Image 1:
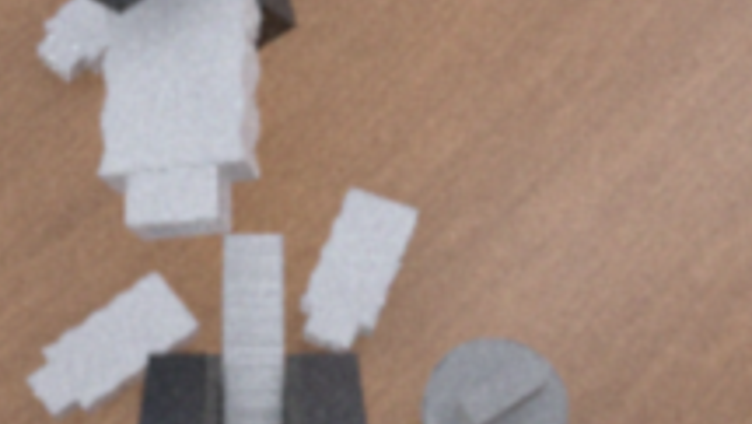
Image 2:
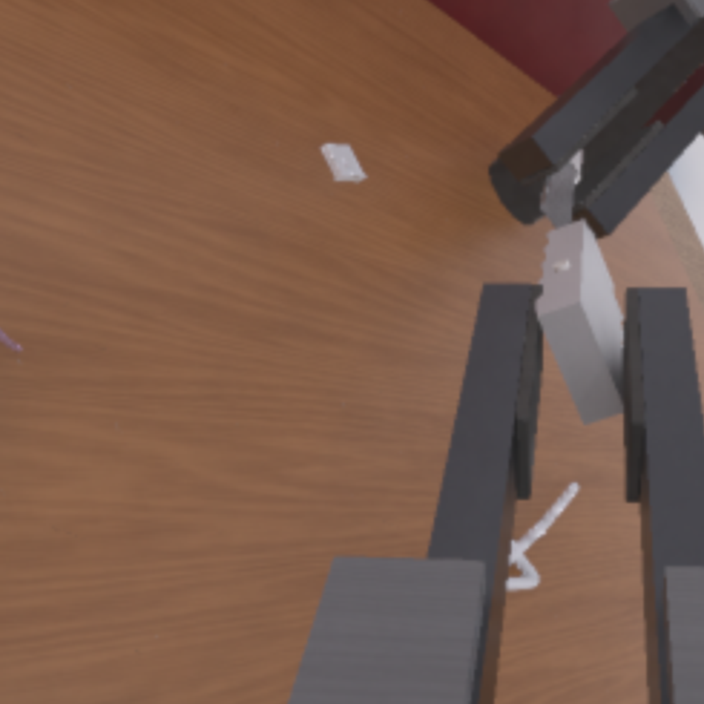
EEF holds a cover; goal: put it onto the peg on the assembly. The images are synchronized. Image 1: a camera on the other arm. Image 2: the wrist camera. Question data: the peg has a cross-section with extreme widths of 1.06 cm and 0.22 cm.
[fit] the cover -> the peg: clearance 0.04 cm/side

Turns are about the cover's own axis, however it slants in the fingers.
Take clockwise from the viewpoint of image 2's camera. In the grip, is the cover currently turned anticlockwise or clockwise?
anticlockwise
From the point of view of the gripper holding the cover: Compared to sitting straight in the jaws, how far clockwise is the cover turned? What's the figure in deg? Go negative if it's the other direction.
-22
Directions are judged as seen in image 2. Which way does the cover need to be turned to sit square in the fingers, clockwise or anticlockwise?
clockwise
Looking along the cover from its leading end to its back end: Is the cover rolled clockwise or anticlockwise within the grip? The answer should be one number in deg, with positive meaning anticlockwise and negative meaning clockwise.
-22
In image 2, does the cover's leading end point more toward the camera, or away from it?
away
